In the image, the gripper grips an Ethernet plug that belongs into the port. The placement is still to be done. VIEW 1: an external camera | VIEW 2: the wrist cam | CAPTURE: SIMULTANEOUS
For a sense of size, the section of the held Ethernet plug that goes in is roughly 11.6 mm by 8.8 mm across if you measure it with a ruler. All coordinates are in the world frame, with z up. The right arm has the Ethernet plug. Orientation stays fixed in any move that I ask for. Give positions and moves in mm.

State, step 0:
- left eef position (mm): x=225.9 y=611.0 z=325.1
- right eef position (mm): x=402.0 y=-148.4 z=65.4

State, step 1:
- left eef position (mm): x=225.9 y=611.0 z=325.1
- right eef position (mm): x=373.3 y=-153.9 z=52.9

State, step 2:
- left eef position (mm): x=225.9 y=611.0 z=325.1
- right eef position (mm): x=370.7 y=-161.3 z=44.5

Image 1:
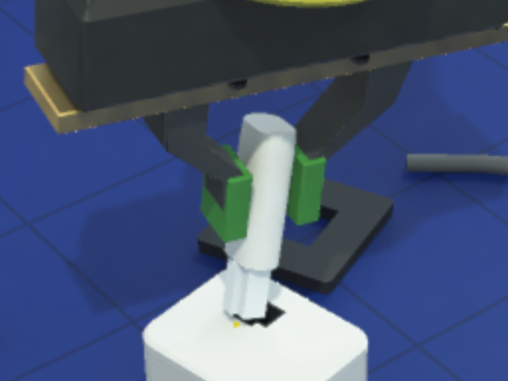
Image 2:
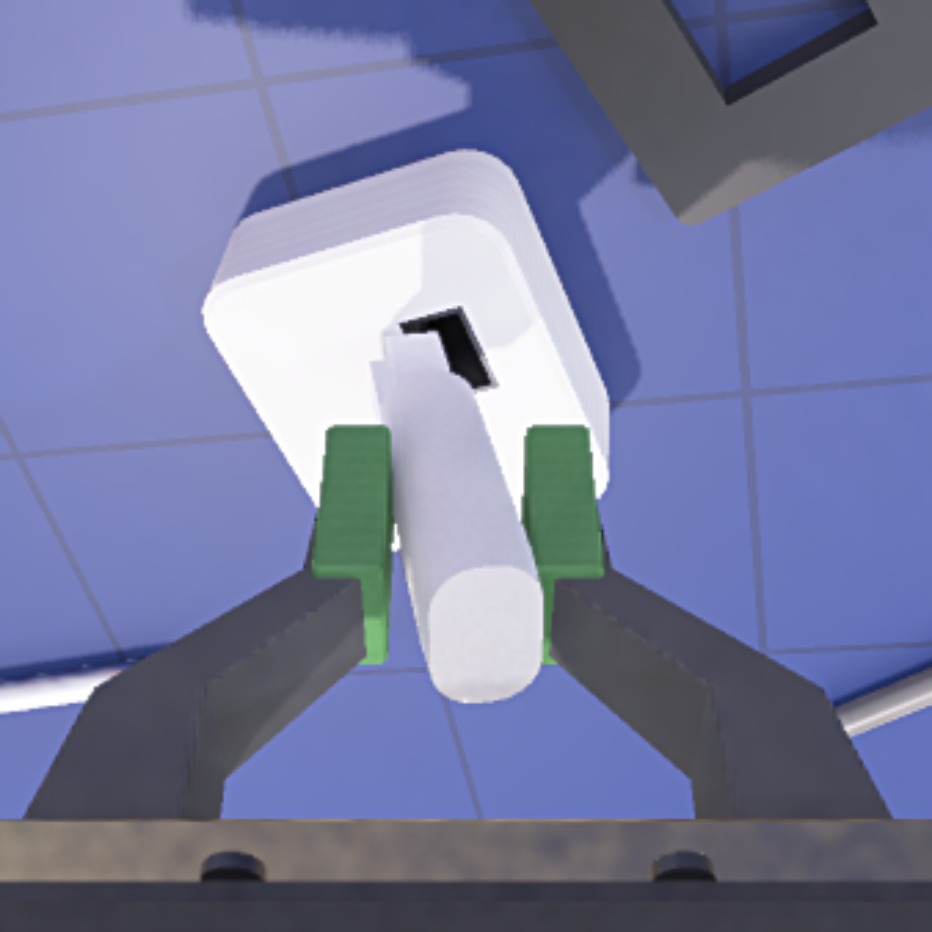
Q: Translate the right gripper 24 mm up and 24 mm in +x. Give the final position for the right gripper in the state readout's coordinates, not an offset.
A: x=394.7 y=-161.3 z=68.5
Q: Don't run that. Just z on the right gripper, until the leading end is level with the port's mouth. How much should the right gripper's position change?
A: x=0.0 y=0.0 z=-2.8
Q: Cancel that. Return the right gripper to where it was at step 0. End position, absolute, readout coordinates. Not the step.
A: x=402.0 y=-148.4 z=65.4
